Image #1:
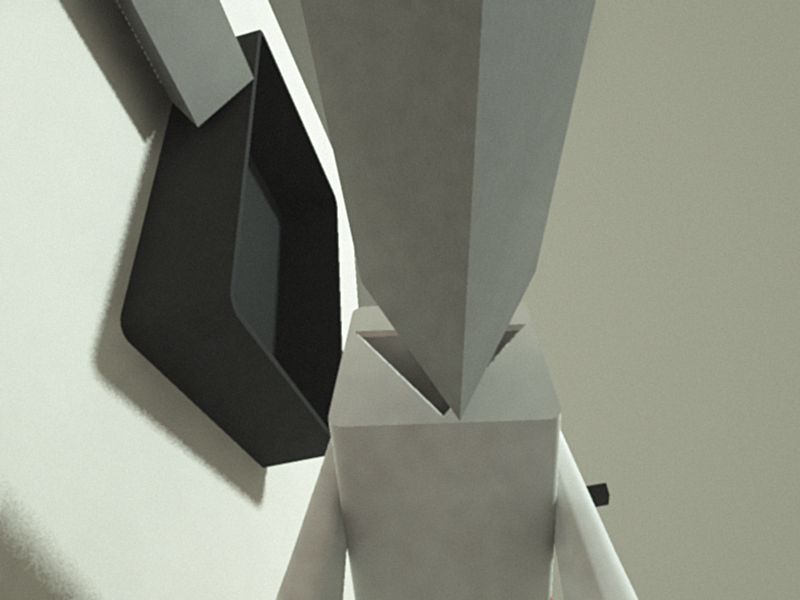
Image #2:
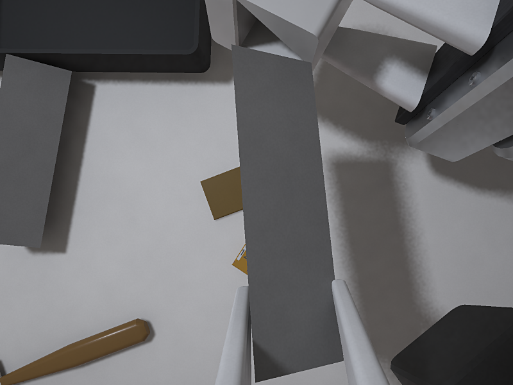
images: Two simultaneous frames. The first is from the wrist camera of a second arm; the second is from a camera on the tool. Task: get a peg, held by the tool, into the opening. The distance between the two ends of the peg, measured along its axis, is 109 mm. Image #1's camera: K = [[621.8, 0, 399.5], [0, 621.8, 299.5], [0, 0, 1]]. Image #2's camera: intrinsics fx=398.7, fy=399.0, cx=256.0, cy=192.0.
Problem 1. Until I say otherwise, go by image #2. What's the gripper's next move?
Swing the peg's rear end 32° left and 10° to the far side, pivoting on its tip. Move the peg 0.6 cm left and 0.4 cm to the far side. Then guide it straight in.
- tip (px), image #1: x=451, y=320
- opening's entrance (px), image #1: x=440, y=353
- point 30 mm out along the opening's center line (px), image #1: x=433, y=213
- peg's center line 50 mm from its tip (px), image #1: x=454, y=118
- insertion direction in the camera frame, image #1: [0.07, 0.90, 0.43]
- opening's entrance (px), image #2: x=258, y=39
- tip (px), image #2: x=260, y=66
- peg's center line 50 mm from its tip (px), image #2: x=270, y=193
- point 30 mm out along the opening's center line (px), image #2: x=221, y=101
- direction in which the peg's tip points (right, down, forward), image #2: [-0.08, -0.98, 0.18]
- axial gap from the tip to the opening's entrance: 1.1 cm
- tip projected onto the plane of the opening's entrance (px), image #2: x=273, y=43
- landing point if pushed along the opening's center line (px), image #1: x=453, y=370
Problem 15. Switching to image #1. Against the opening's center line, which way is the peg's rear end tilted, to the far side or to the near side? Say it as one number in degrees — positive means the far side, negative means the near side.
-33
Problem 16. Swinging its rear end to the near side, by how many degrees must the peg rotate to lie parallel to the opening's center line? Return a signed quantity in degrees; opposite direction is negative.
-33
